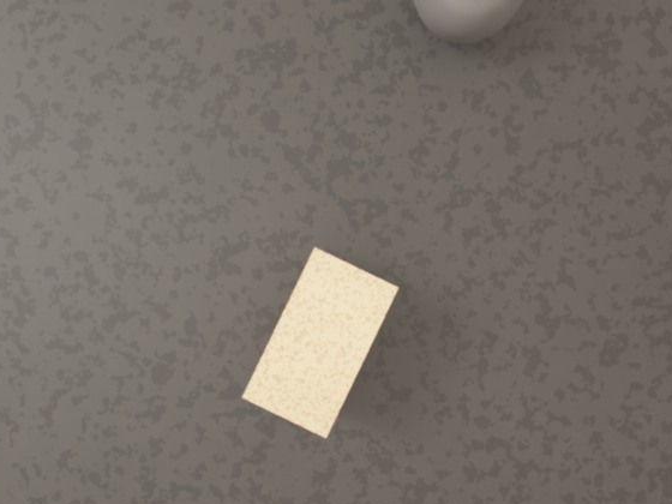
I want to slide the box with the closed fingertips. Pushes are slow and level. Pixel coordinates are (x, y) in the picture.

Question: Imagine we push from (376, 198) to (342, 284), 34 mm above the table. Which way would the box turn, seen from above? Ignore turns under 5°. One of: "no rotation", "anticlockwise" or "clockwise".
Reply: no rotation
